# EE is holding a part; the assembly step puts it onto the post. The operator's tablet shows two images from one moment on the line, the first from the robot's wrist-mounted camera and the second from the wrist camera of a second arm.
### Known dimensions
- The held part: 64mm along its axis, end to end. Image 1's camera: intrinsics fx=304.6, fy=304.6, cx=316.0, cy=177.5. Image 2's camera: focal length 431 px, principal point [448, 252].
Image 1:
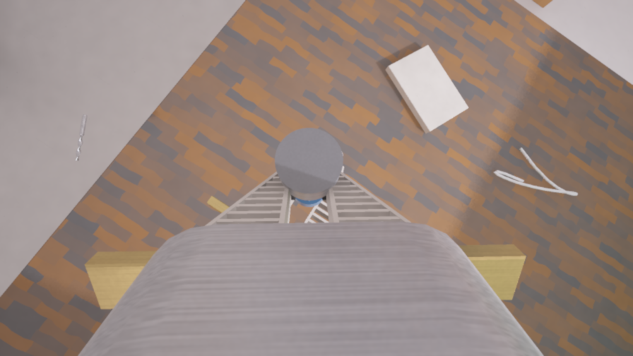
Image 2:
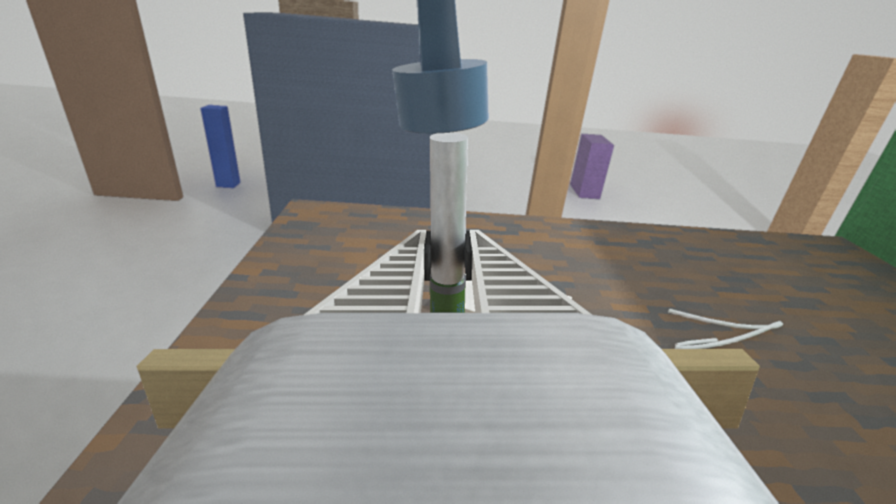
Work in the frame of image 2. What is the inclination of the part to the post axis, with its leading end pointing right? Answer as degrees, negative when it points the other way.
5
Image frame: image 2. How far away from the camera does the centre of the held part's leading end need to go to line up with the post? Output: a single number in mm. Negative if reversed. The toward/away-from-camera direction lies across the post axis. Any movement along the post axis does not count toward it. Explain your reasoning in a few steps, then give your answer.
Image 2: leading end at [444, 122], post at [448, 137]
Image 1: leading end at [309, 190], post at [334, 155]
Let g be the gap along the axis, d the offset away from image 2's camera, and s the offset to the right in image 2
s ≈ -1.2 mm
In image 2 it looks 3.1 mm out along the axis: 0.97 g + 0.24 d = 3.1
In image 1 it looks -25.0 mm out along the axis: 0.31 g + 0.95 d - 0.03 s = -25.0
Solving: g = 10.6 mm, d = -29.8 mm
So: 29.8
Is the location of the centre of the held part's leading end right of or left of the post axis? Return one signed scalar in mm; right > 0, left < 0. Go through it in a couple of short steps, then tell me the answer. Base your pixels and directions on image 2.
Leading end at [444, 122], post at [448, 137]
Gap along the axis ≈ 10.5 mm
Pushed straight on, it lands at [443, 169]
Its miss has a component of 4.8 px left
Scale that way ≈ 3.91 px/mm
Offset = 4.8 / 3.91 = 1.2 mm
So: -1.2
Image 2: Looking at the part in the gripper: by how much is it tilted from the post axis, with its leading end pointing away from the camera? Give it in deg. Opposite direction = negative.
1
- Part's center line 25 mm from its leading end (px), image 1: [309, 181]
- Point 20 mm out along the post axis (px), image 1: [340, 145]
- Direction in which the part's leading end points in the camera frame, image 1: [-0.02, 0.22, 0.97]
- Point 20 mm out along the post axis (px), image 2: [449, 61]
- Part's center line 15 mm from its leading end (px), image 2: [438, 44]
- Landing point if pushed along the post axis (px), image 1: [307, 193]
